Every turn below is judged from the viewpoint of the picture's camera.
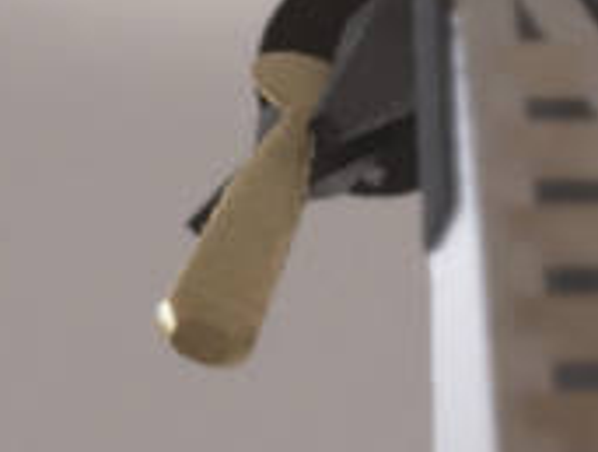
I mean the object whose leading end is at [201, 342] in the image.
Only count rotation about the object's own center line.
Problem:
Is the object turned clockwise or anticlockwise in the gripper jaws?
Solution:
Anticlockwise
